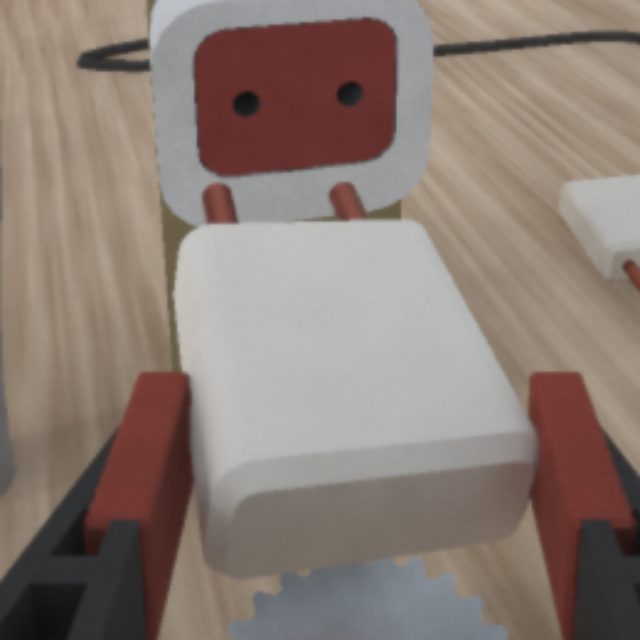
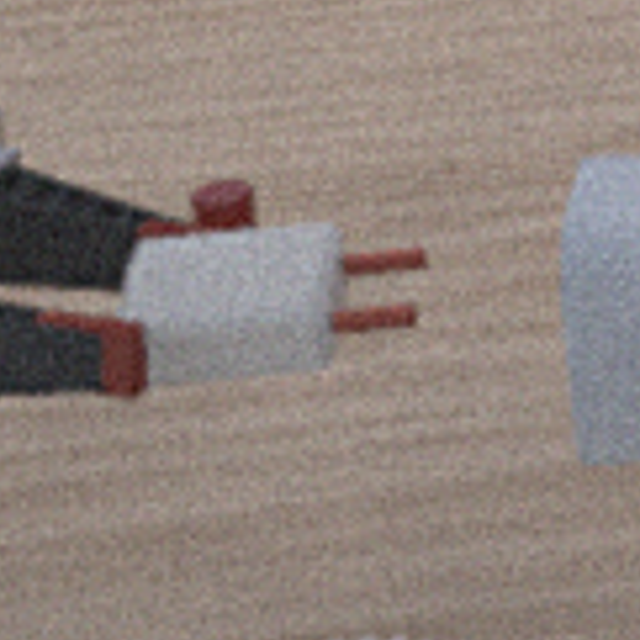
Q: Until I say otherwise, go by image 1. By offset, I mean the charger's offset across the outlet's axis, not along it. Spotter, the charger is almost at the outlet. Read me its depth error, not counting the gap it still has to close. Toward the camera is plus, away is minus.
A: +2.1 mm
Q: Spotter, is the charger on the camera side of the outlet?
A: Yes
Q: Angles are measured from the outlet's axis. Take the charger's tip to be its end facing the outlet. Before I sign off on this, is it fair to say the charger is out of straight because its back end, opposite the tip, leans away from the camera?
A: Yes
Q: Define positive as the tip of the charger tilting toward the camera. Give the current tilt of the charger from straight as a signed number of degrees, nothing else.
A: 3
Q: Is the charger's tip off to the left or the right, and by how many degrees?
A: The left, 2°
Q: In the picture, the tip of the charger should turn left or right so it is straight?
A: right
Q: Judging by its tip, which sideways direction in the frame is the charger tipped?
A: Left
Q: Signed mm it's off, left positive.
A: 7.5 mm
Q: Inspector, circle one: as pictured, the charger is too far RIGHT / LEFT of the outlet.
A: Left
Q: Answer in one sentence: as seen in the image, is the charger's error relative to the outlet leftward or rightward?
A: Its error is leftward.
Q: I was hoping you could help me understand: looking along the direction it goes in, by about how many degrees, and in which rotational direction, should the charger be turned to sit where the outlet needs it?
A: 9° counterclockwise
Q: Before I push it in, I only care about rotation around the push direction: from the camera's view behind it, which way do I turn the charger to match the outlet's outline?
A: Counterclockwise
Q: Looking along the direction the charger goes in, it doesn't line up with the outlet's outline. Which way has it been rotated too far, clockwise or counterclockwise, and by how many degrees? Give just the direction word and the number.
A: clockwise 9
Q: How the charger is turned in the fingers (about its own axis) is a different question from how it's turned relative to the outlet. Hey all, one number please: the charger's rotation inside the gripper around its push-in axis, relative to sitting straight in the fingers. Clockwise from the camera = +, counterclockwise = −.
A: 10°
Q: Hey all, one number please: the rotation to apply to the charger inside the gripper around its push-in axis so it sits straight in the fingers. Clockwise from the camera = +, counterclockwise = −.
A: -10°
